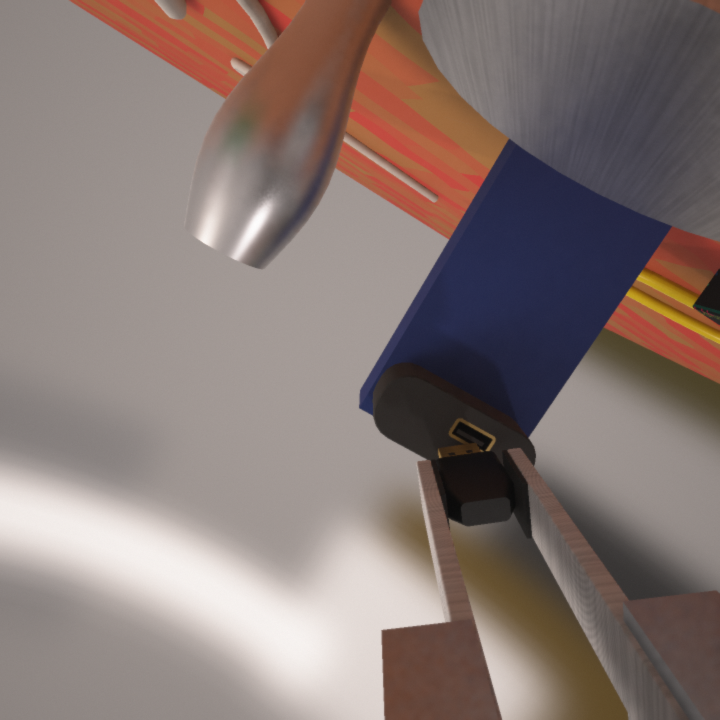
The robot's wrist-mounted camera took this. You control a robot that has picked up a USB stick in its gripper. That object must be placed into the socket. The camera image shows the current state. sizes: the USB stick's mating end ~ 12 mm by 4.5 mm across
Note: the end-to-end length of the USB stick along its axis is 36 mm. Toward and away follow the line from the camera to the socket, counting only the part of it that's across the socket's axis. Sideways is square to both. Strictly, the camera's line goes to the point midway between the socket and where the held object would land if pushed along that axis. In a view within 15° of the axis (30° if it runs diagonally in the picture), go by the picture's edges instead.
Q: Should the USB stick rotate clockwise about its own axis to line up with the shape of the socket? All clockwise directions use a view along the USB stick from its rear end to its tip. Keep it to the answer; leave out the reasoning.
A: Yes

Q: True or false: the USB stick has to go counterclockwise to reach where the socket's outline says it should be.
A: False.

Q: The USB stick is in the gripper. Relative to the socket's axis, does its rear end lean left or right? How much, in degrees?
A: Right, 1 degree

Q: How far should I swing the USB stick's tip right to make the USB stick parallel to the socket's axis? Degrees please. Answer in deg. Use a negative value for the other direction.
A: 1

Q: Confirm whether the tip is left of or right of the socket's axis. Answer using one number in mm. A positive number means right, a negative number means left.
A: -6.1

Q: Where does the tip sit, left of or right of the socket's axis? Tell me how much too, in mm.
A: Left, 6.1 mm

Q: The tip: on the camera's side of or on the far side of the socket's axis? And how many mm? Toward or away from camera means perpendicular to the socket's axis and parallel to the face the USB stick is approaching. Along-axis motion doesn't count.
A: Far side, 1.9 mm

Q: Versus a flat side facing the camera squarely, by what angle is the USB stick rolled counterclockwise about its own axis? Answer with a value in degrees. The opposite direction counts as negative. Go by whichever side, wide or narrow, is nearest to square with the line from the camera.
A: -17

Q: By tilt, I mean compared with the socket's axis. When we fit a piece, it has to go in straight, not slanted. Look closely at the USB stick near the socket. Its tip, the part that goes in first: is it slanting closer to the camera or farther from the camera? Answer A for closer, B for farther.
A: A

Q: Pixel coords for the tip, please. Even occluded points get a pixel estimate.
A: (457, 451)

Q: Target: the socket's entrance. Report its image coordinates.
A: (472, 436)

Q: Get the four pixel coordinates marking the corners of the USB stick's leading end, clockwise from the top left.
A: (437, 447), (476, 442), (477, 455), (439, 461)

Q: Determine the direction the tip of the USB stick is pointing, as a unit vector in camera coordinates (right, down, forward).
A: [-0.03, -0.26, 0.97]

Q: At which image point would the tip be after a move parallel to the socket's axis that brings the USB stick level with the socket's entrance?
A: (456, 449)

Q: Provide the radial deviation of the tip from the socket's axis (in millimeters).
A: 6.4 mm
